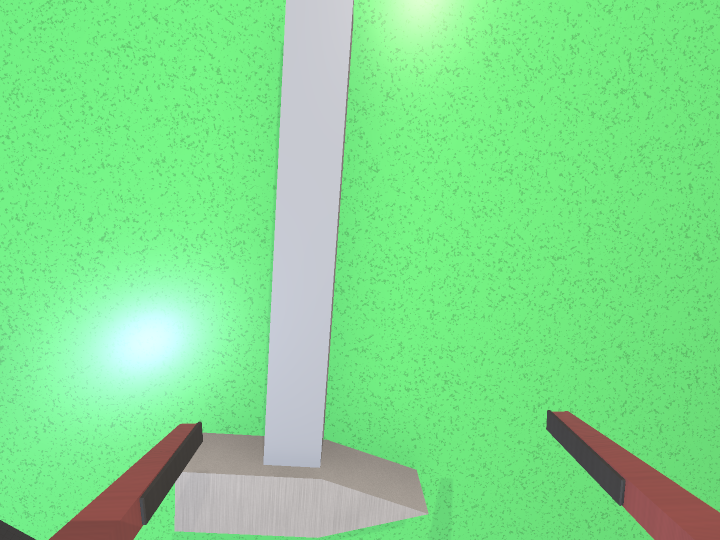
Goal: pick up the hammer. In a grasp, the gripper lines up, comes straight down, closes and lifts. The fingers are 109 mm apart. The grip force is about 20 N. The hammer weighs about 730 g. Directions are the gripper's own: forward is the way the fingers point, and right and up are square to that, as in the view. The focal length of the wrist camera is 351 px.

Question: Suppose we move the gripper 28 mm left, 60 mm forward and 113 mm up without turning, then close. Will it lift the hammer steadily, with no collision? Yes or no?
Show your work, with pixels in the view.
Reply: Open fingertips: (176, 111) and (423, 109)
Their height above the table: 15 mm
Way in: clear.
The fingers overlap it by 8 mm from their tips.
Width at the pads: 27 mm
Once gripped, the pads press on it head-on.
Weight: about 730 g
Center of mass: (286, 458), 167 mm horizontally from the middle of where it's gripped
That's more twist than the pads can resist.
Answer: No

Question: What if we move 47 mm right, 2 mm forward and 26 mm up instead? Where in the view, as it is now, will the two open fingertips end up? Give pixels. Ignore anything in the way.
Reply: (351, 345) and (691, 336)

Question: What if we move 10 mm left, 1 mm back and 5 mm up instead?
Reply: (166, 420) and (517, 408)
